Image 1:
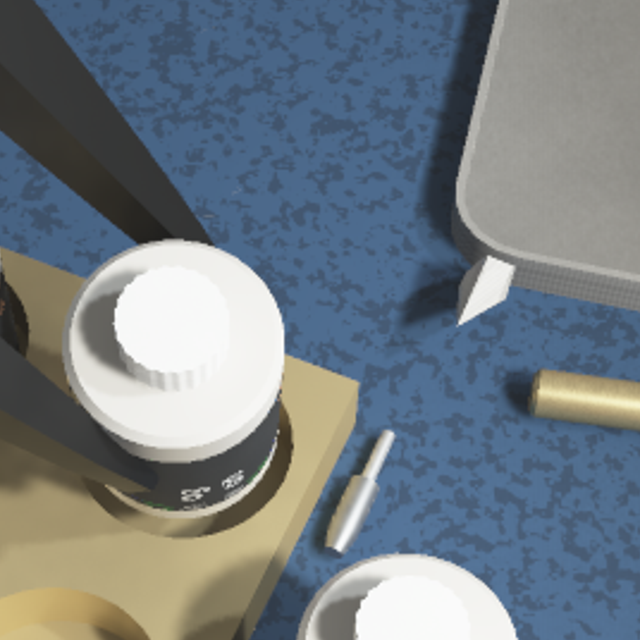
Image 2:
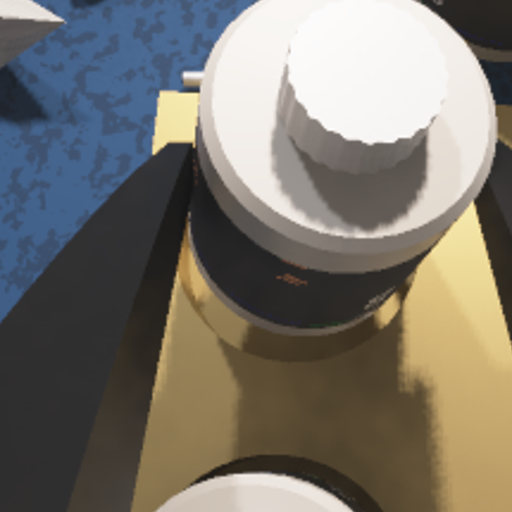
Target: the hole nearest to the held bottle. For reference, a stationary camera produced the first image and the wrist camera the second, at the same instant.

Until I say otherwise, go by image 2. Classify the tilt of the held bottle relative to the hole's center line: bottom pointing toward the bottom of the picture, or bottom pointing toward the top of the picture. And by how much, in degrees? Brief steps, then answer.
Bottom at (300, 228)
50 mm back along its center line: (340, 135)
If it were straight, that would be at (281, 158)
The difference has a component of 24.6 px toward the top of the picture
At about 5.47 px/mm, that's 24.6 / 5.47 = 4.5 mm
Its top leans asin(4.5 / 50) = 5° that way, so its bottom points toward the bottom of the picture
Answer: 5° down
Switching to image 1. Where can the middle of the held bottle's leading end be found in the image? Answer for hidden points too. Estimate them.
(181, 427)
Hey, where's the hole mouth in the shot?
(184, 441)
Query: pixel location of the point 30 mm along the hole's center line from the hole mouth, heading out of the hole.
(180, 380)
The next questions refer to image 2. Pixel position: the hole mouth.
(296, 238)
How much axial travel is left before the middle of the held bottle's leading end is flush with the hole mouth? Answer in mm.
9.5 mm
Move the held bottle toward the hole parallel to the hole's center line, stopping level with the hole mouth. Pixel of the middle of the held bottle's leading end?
(303, 237)
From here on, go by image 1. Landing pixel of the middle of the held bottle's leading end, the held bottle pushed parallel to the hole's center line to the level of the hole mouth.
(182, 446)
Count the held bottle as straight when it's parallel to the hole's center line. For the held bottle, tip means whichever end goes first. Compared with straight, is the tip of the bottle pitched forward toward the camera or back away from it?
The tip is pitched back away from the camera.
